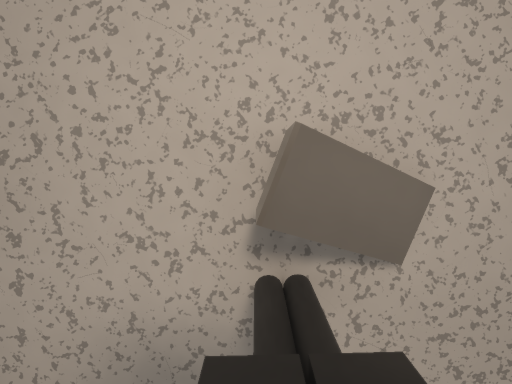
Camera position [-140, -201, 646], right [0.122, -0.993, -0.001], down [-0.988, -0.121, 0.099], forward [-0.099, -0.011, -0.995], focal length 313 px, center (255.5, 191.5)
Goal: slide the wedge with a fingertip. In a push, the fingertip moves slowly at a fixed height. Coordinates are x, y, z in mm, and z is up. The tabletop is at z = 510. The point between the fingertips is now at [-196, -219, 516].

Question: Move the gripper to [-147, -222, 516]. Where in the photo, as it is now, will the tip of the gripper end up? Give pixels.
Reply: [305, 185]

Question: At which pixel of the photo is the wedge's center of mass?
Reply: [329, 193]

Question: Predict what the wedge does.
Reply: It slides, and turns clockwise by about 20° (seen from above).

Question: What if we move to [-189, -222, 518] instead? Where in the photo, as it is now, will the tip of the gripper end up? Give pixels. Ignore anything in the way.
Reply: [292, 284]

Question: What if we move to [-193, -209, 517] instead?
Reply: [261, 288]
